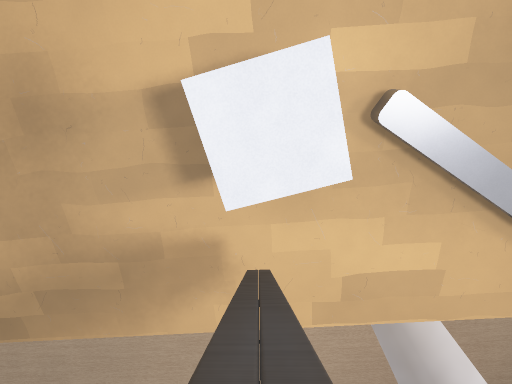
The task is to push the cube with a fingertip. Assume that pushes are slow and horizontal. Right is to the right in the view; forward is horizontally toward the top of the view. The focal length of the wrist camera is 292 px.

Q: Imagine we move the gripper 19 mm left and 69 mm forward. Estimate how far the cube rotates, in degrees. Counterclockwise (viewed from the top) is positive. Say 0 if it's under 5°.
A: -41

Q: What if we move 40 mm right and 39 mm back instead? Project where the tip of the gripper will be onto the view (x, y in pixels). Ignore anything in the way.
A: (332, 341)

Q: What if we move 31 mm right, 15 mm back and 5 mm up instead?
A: (321, 314)

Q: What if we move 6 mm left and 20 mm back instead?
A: (247, 314)

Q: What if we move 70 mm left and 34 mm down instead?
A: (142, 246)
